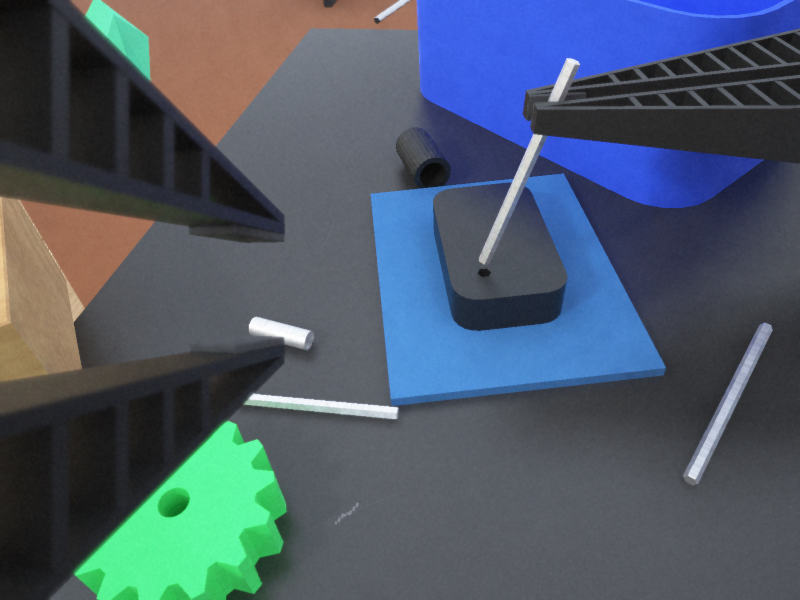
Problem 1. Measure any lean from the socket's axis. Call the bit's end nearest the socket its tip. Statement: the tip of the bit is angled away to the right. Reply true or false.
false
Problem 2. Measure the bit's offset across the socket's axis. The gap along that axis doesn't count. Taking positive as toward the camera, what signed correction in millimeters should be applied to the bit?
+1.9 mm
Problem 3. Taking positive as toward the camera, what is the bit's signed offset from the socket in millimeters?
-1.9 mm
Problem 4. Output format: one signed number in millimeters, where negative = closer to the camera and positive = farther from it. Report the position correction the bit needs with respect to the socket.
-1.9
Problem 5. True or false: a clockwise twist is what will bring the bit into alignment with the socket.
True
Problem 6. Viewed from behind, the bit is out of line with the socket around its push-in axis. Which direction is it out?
Counterclockwise
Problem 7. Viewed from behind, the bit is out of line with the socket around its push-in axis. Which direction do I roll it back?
Clockwise
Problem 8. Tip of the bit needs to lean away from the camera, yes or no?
Yes
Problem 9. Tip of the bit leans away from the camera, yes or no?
No
